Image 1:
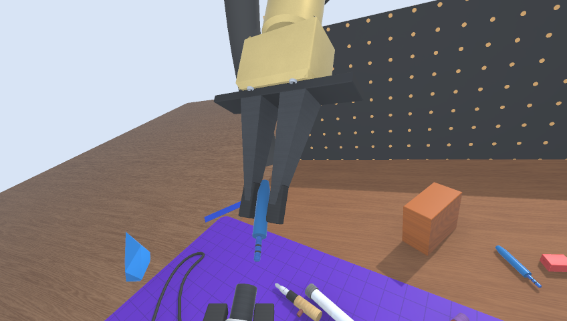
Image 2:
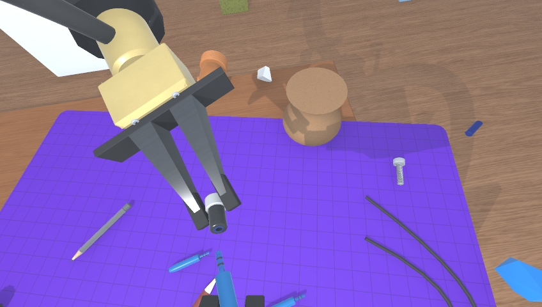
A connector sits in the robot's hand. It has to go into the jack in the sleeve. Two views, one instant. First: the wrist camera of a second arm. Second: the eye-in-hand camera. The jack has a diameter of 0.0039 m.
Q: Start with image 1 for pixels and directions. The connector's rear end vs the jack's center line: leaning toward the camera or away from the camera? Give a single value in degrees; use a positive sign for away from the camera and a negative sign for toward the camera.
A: 2.1
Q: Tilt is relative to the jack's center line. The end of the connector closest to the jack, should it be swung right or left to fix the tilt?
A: It should be swung left.
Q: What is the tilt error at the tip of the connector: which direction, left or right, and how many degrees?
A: Right, 4.0°
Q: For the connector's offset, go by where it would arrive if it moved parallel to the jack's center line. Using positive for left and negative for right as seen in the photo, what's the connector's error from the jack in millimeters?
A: -2.8 mm
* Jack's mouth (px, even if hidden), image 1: (246, 286)
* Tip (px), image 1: (256, 261)
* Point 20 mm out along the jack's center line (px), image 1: (254, 247)
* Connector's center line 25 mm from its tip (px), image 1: (261, 219)
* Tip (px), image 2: (218, 251)
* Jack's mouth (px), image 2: (218, 229)
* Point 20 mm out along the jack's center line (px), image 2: (222, 261)
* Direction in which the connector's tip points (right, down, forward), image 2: [-0.35, -0.62, 0.71]
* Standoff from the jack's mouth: 12.9 mm
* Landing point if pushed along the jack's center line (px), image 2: (215, 231)
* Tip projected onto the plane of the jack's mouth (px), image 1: (252, 287)
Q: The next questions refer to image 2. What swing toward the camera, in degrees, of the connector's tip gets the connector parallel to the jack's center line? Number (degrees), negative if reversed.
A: 0.9
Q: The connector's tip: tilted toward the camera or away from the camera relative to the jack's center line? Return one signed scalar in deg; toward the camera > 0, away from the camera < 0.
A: -0.9
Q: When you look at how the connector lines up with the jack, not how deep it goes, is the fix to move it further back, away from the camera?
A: No
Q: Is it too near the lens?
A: No
